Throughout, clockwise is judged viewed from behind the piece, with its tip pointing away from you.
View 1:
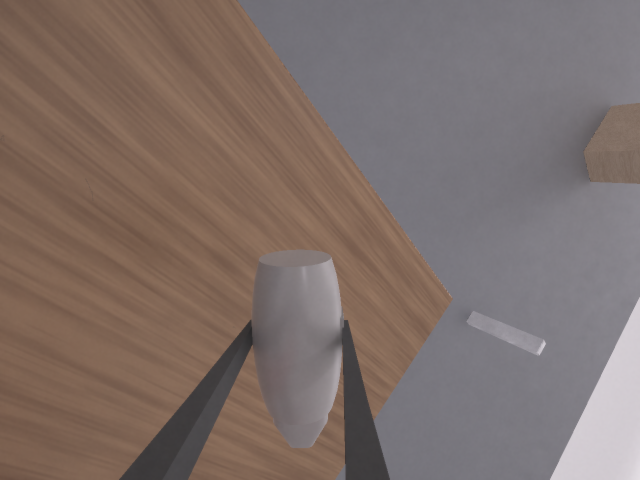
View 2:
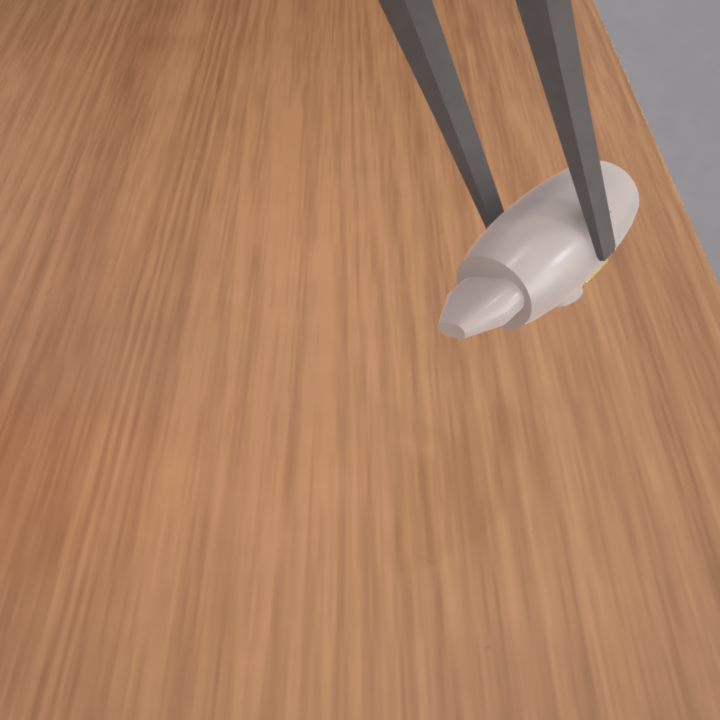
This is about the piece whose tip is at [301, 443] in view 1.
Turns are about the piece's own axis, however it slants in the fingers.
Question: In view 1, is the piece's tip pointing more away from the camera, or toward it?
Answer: Away

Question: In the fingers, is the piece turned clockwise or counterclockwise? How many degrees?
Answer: 3.0 degrees counterclockwise

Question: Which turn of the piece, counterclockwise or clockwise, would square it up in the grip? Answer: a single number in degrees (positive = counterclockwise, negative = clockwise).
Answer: -3.0
